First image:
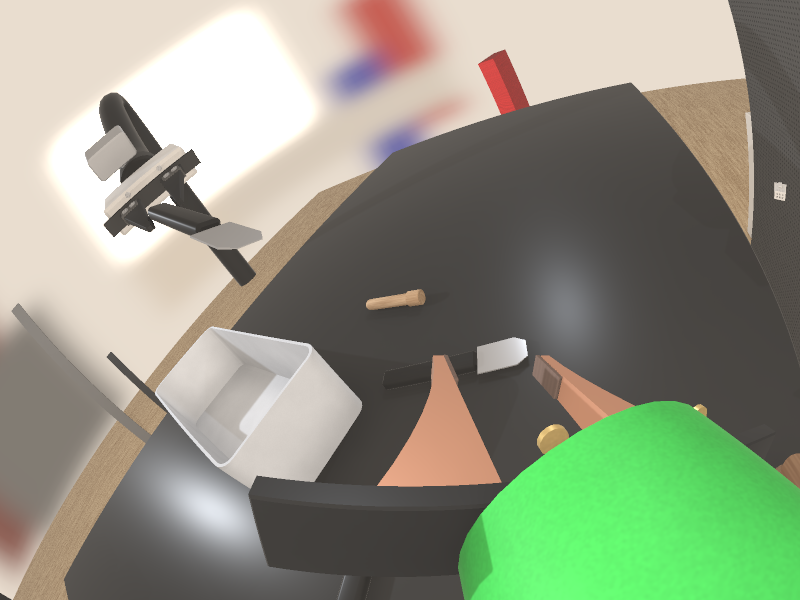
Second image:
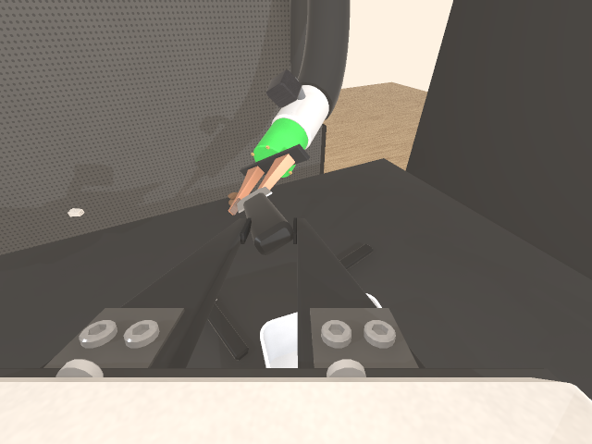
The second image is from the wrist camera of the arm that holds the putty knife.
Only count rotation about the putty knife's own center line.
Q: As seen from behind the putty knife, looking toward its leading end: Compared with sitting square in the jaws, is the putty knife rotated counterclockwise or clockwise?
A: Counterclockwise
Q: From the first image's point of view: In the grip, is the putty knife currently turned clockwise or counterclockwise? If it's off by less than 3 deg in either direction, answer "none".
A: Clockwise
